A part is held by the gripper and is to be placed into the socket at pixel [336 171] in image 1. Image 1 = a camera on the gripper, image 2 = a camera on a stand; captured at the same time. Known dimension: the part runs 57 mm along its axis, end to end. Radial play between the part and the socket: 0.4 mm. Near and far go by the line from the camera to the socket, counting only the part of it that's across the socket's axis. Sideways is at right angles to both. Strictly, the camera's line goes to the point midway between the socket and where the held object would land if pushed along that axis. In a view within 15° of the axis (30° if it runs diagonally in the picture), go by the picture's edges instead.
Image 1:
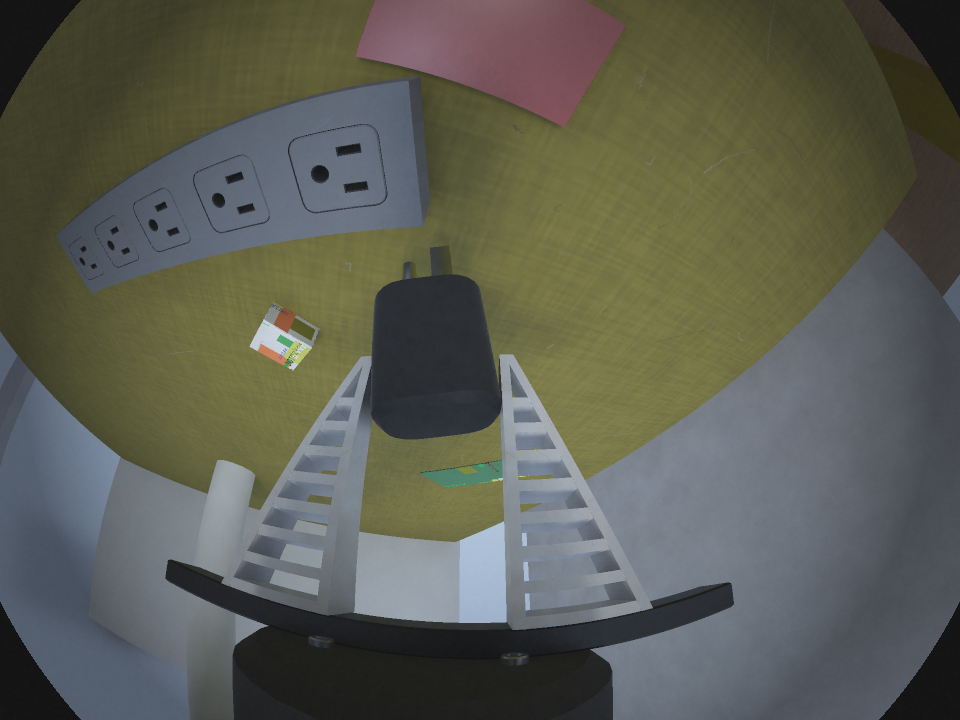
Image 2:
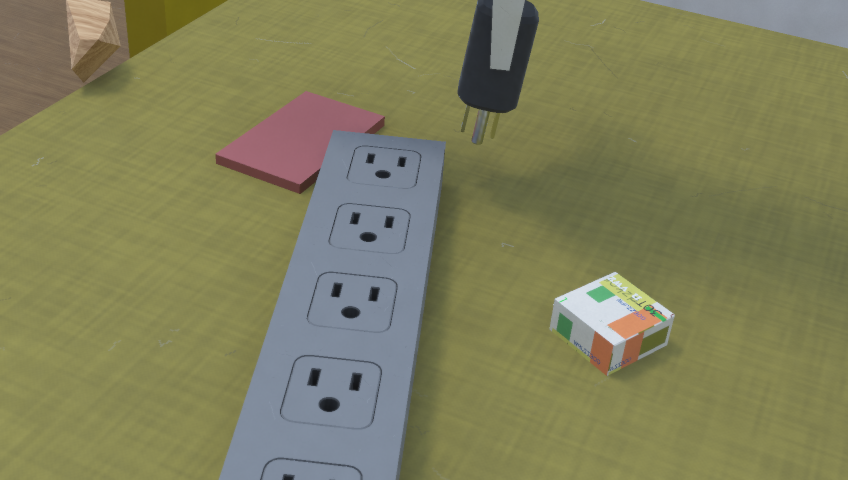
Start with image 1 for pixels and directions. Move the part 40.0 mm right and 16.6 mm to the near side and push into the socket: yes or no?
No. That move goes the wrong way. Swing the part's tail end 10 degrees left, pivoting on its tip. Shift the part 40.0 mm left and 16.6 mm to the near side. Then push it straight in.

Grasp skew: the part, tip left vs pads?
yes
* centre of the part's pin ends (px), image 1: (426, 263)
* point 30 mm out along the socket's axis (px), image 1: (295, 216)
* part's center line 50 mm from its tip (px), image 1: (435, 397)
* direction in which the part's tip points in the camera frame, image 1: [-0.14, -0.85, 0.51]
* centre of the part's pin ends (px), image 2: (476, 137)
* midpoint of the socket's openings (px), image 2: (384, 166)
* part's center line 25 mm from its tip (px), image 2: (490, 81)
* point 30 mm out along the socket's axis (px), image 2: (388, 99)
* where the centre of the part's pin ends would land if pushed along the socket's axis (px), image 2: (476, 144)
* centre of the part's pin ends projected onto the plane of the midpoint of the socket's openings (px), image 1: (427, 257)

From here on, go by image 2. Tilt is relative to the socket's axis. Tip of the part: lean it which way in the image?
Right
